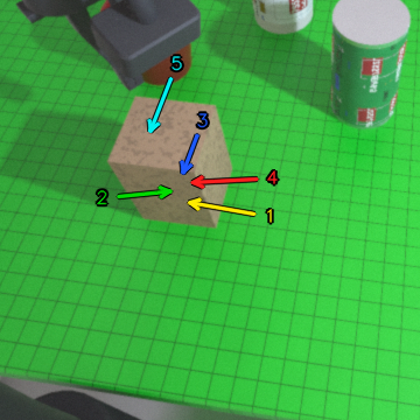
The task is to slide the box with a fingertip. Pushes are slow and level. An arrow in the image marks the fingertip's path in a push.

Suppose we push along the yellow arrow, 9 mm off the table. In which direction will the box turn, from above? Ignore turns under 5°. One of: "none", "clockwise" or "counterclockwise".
clockwise
